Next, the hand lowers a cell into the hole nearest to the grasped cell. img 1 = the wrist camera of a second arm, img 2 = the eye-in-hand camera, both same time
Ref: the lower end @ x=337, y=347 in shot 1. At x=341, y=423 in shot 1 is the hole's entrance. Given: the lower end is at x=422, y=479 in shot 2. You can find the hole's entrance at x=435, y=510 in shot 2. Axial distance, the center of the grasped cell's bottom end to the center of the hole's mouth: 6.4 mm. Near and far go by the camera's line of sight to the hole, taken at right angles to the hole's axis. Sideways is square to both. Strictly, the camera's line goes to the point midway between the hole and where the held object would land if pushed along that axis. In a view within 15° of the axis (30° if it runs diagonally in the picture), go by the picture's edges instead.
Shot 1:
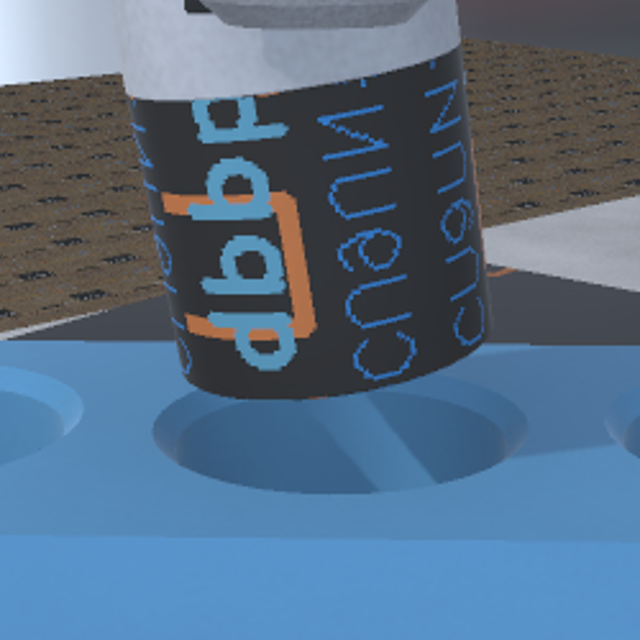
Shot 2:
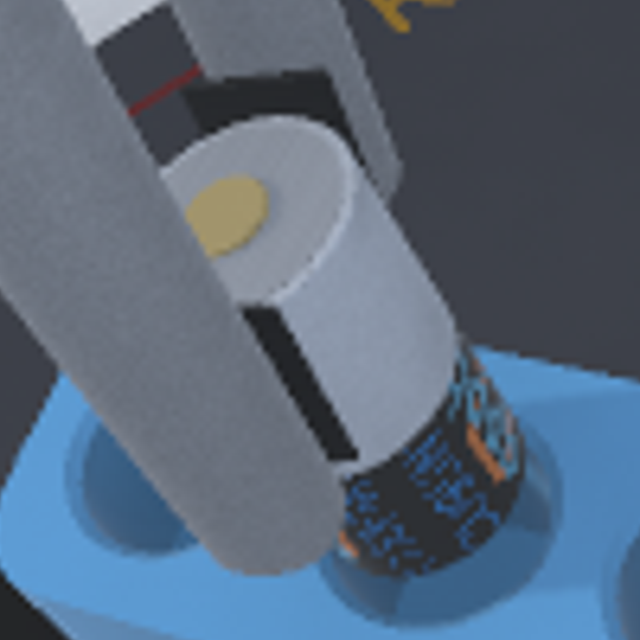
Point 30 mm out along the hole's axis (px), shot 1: x=336, y=53
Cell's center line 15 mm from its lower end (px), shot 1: x=309, y=167
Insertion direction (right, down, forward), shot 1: [0.00, 0.92, 0.39]
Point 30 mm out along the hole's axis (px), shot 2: x=367, y=378
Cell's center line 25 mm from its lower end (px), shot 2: x=334, y=364
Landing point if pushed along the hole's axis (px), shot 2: x=435, y=504
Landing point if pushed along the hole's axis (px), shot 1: x=338, y=420
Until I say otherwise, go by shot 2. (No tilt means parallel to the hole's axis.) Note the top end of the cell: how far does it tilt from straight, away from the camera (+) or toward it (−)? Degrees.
4.9°
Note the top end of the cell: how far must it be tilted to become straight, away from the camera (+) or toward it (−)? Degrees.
-4.9°
